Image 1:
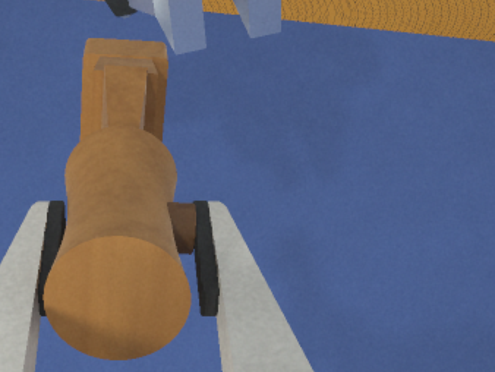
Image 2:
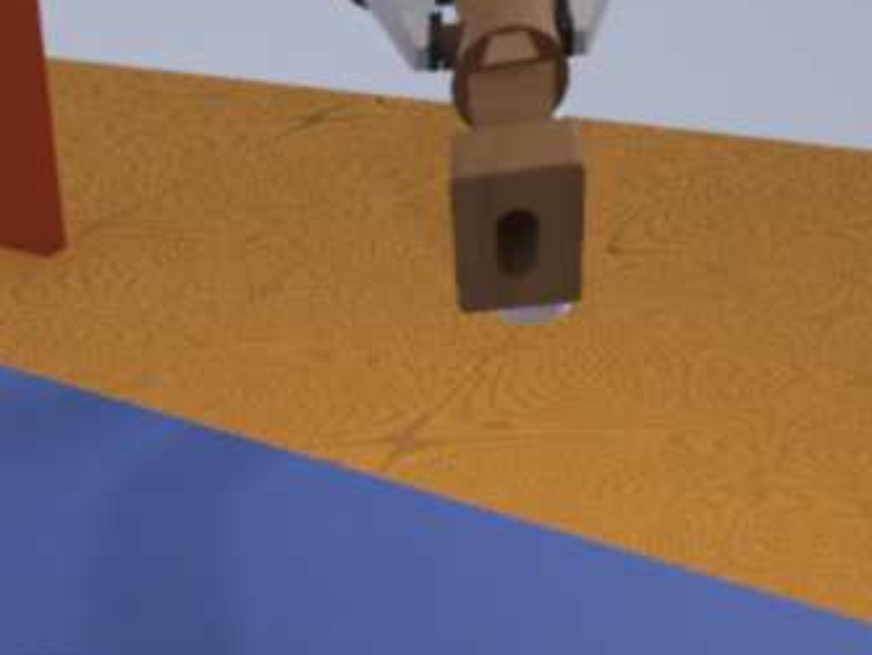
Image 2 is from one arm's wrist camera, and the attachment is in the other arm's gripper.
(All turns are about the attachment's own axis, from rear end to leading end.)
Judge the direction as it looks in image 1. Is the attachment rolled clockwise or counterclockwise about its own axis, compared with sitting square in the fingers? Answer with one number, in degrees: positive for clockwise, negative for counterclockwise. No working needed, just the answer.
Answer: 3
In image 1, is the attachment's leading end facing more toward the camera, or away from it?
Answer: away
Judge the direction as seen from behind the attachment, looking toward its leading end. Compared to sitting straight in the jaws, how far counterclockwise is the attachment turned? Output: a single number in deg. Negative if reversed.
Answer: -3
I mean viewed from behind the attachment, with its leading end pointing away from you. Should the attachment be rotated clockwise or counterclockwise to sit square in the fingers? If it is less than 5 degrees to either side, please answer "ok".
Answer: ok
